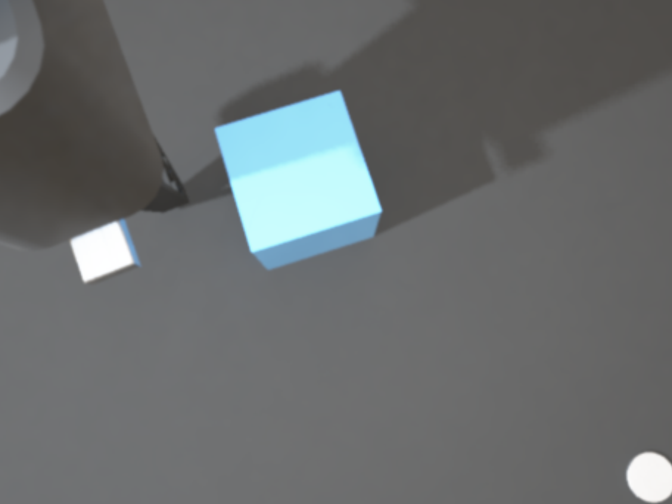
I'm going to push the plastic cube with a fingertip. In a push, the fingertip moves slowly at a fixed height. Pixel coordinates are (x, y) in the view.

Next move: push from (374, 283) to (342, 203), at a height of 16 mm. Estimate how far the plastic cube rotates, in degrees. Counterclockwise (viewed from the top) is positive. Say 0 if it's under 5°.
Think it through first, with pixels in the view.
In the view, it goes mostly up.
The center of mass is at (301, 187). Projected to the push's height, it's at (302, 192).
The push's line passes right of the center of mass.
Pushing up, right of the center of mass, turns it counterclockwise.
Answer: 20
